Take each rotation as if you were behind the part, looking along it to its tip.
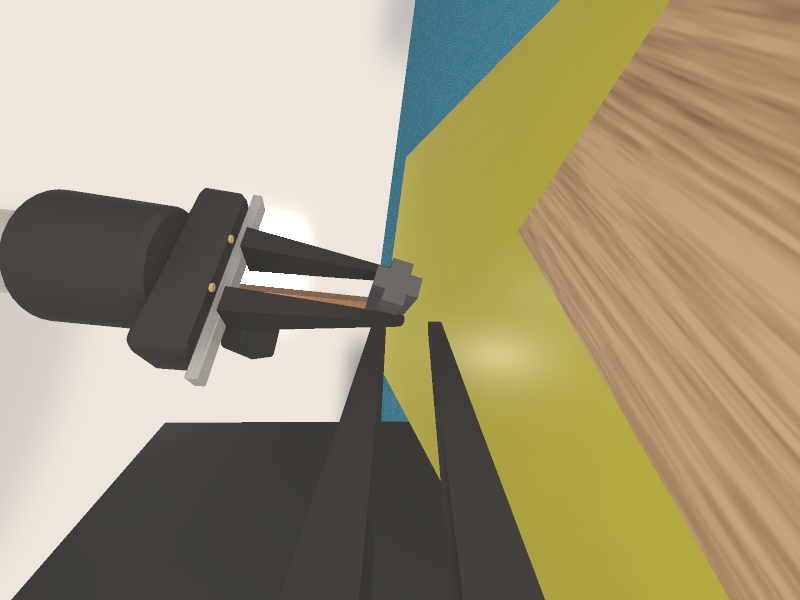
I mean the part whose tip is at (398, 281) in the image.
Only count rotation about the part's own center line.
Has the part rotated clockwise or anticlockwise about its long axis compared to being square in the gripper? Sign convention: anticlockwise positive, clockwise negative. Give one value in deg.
10
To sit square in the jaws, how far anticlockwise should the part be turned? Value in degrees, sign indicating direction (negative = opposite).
-10
